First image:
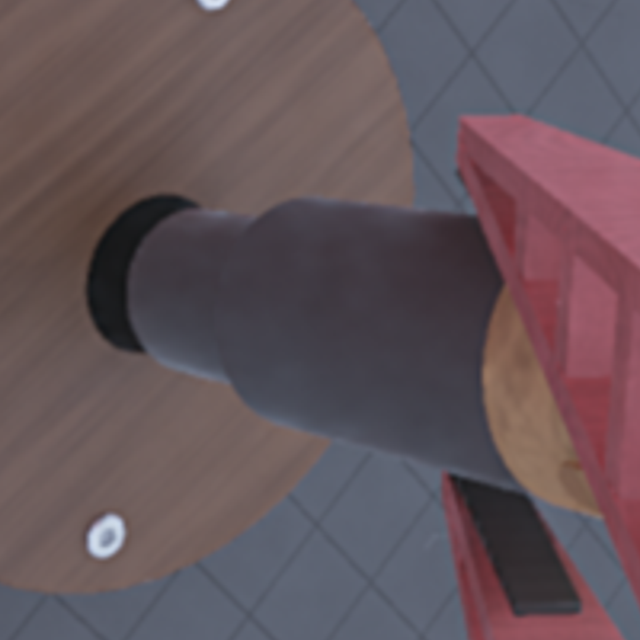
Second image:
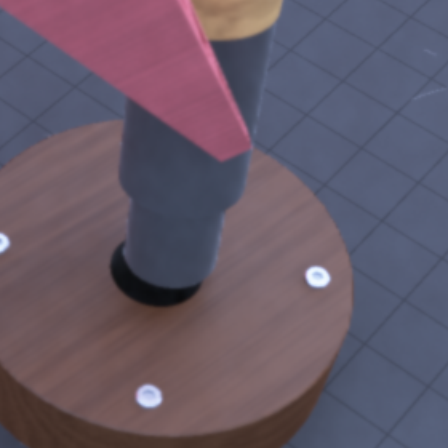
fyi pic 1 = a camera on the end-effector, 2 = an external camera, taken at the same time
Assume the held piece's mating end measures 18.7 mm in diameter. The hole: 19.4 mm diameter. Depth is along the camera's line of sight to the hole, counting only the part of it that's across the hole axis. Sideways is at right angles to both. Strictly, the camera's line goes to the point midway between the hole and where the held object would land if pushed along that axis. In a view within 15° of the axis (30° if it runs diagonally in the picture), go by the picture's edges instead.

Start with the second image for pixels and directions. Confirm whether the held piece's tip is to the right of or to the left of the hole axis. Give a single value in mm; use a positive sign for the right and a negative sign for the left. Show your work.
Tip at [169, 258], hole at [156, 268]
Gap along the axis ≈ 4.5 mm
Pushed straight in, it lands at [166, 271]
Its miss has a component of 10.2 px to the right
Scale that way ≈ 4.92 px/mm
Offset = 10.2 / 4.92 = 2.1 mm
=> 2.1
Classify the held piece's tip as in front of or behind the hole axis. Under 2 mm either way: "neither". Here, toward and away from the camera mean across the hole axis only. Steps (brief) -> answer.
The second image: tip at [169, 258], hole at [156, 268]
The first image: tip at [190, 289], hole at [154, 273]
Let g be the gap along the axis, d the offset away from the second image's camera, and s the offset to the right in the second image
s ≈ 2.1 mm
In the second image it looks 2.7 mm out along the axis: 0.61 g + 0.79 d = 2.7
In the first image it looks 4.5 mm out along the axis: 0.64 g - 0.16 d + 0.75 s = 4.5
Solving: g = 4.5 mm, d = -0.1 mm
=> neither
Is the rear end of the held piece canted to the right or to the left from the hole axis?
Left
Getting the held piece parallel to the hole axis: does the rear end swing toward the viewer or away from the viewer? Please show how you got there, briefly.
Tip at [169, 258]
50 mm back along its center line: [200, 47]
If it were straight, that would be at [208, 82]
The difference has a component of 37.6 px away from the viewer
At about 4.05 px/mm, that's 37.6 / 4.05 = 9.3 mm
Its rear end leans asin(9.3 / 50) = 11° that way, so its tip points toward the viewer
=> Toward
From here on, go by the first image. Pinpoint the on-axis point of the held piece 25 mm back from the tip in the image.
[332, 316]
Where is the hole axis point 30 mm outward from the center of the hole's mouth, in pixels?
[320, 360]
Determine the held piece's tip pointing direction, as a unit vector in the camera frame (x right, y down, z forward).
[-0.52, 0.04, 0.85]
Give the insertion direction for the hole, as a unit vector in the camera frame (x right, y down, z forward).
[-0.52, -0.15, 0.84]
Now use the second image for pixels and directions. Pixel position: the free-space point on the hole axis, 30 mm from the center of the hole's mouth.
[177, 173]
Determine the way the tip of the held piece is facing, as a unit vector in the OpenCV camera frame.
[0.00, 0.73, 0.69]
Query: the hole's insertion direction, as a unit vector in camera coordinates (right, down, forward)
[-0.01, 0.58, 0.82]
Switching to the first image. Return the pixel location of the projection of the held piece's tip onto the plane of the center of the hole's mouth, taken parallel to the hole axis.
[168, 277]
